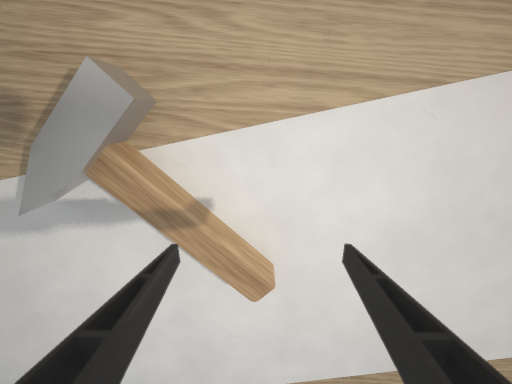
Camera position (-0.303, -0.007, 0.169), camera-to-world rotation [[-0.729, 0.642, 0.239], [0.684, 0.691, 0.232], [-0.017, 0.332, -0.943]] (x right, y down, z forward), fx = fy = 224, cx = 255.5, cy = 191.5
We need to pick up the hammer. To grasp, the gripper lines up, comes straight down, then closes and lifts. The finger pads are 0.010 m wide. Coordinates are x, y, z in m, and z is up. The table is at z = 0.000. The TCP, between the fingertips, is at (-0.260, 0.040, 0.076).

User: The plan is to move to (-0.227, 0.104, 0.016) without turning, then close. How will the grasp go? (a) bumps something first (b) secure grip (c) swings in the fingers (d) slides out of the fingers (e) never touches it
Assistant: a

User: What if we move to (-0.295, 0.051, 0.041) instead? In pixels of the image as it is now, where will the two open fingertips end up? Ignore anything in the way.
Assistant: (250, 197) and (381, 196)

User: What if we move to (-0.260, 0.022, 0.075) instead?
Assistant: (151, 227) and (319, 226)

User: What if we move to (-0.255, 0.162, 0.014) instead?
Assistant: (305, 301) and (396, 302)

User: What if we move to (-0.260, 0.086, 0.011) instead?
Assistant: (250, 240) and (348, 240)
